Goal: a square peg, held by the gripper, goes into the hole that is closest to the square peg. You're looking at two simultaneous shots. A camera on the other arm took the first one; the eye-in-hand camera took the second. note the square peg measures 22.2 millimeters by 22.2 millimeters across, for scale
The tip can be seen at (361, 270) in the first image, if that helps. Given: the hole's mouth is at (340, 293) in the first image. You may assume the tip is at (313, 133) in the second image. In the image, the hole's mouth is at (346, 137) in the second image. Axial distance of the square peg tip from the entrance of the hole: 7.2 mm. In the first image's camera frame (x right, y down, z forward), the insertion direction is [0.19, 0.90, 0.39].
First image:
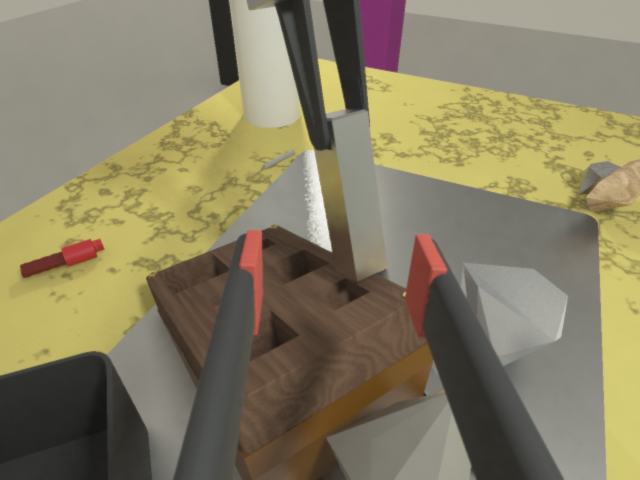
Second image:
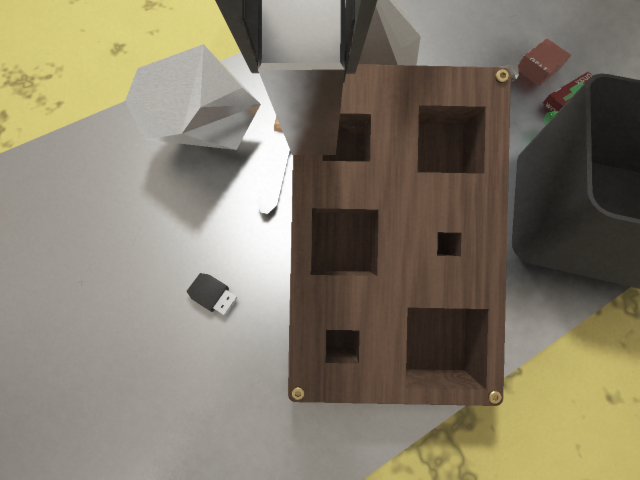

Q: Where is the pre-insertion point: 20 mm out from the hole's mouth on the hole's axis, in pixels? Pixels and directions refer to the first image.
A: (334, 263)
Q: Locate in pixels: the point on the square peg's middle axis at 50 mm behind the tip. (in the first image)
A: (349, 190)
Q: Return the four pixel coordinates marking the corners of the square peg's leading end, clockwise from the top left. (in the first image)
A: (338, 271), (364, 260), (384, 269), (358, 282)
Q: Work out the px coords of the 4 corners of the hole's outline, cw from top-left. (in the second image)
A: (323, 112), (371, 113), (370, 161), (322, 160)
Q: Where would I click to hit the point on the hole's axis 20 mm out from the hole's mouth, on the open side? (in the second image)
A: (350, 124)
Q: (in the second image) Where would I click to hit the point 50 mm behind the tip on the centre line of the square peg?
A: (309, 92)
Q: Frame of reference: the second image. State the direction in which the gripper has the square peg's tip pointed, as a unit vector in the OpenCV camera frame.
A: [0.02, -0.01, 1.00]
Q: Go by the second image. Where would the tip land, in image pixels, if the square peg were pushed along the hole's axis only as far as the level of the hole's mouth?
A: (314, 137)
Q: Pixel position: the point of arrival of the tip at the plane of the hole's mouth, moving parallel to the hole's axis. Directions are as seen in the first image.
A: (363, 281)
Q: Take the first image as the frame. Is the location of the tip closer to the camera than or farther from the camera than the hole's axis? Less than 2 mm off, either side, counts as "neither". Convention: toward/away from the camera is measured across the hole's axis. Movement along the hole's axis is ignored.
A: farther
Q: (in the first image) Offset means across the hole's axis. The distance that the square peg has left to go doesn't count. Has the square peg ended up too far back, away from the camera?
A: Yes
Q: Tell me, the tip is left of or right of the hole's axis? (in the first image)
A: right
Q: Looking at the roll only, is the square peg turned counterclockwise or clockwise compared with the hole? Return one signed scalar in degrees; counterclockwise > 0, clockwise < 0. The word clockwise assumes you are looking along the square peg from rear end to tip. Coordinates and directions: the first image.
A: 1
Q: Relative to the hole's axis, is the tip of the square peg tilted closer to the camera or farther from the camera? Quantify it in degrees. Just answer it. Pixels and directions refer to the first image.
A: closer, 1°
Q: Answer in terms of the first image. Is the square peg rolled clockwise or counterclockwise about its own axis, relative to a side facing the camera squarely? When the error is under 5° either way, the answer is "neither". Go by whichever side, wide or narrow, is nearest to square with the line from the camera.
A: counterclockwise
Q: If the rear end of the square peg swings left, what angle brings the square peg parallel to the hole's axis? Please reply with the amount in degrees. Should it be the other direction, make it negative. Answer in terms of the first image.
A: 1
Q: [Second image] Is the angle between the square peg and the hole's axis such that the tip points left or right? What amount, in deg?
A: right, 1°
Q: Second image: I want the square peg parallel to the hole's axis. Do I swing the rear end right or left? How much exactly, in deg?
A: right, 1°
